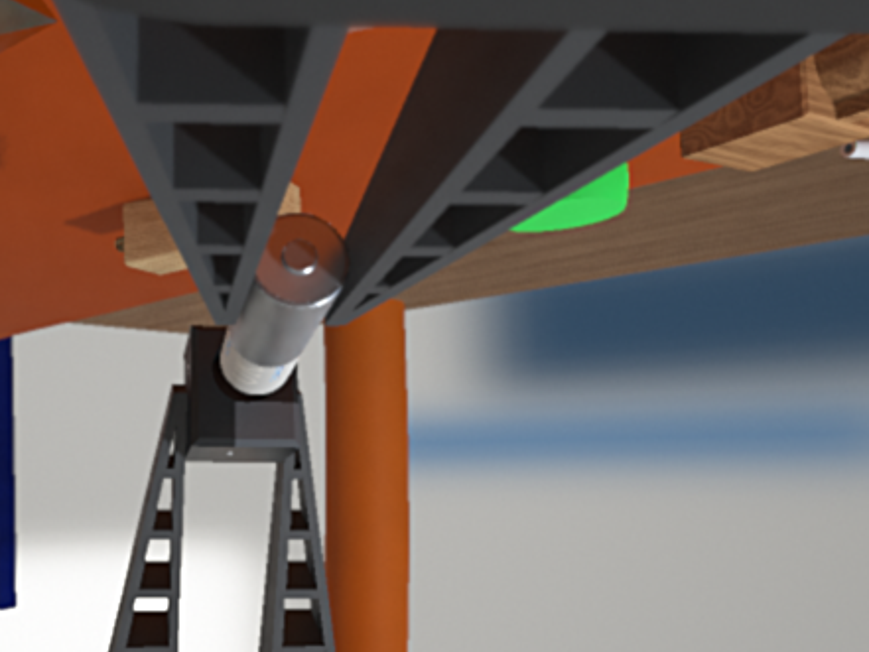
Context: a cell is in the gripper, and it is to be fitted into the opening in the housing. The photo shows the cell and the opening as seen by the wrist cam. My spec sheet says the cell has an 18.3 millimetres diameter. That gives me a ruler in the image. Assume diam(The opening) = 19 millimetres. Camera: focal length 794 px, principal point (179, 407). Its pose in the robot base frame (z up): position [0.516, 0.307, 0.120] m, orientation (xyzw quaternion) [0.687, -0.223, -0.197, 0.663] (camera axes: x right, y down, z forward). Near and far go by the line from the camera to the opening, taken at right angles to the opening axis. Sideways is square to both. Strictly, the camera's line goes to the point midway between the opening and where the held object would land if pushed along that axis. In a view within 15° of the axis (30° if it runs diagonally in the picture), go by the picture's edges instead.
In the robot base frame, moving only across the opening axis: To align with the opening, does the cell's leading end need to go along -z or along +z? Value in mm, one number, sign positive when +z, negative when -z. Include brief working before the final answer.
Move right ≈ -1.2 mm, along [0.72, -0.46, 0.51]
Move to the far side ≈ 1.6 mm, along [0.31, -0.44, -0.84]
z: -1.2 × 0.51 + 1.6 × -0.84 = -2.0 mm
Answer: -2.0

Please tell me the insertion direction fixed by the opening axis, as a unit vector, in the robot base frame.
[-0.62, -0.77, 0.18]

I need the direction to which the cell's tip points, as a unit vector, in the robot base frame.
[-0.58, -0.79, 0.18]

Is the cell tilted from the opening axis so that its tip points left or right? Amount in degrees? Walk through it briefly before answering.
Tip at (256, 360)
50 mm back along its center line: (285, 289)
If it were straight, that would be at (296, 289)
The difference has a component of 9.4 px left
At about 5.1 px/mm, that's 9.4 / 5.1 = 1.8 mm
Its back end leans asin(1.8 / 50) = 2° that way, so its tip points right
Answer: Right, 2°

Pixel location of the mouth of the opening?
(246, 369)

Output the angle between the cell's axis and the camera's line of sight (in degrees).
18°

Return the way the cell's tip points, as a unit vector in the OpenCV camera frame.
[-0.02, 0.22, 0.98]

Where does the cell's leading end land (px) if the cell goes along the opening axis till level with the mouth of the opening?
(247, 375)

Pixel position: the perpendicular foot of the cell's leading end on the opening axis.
(254, 353)

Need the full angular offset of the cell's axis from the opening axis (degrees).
2°
